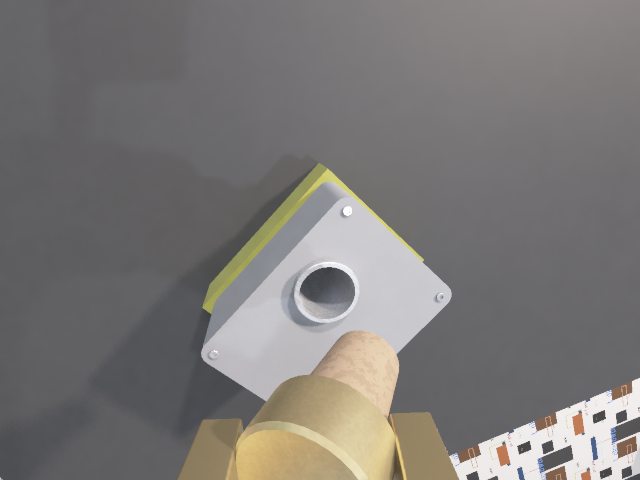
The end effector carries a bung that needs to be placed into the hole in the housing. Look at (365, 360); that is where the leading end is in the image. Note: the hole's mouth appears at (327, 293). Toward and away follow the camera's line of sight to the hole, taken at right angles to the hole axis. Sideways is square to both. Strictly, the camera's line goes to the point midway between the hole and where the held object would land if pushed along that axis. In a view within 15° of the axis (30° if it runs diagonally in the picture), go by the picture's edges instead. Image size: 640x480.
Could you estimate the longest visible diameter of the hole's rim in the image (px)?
57 px
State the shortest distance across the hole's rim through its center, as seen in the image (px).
51 px
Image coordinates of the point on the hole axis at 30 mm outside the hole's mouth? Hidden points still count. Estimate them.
(342, 332)
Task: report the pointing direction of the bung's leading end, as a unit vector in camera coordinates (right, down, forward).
[0.39, -0.30, 0.87]
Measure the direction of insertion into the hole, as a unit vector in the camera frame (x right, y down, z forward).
[-0.14, -0.29, 0.95]
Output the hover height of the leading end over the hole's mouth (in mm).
46 mm
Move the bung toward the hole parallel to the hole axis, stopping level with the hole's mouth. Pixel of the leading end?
(335, 293)
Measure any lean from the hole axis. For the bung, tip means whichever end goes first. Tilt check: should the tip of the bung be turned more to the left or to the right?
left
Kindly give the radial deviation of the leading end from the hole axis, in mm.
3 mm
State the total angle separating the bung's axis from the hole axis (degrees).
31°
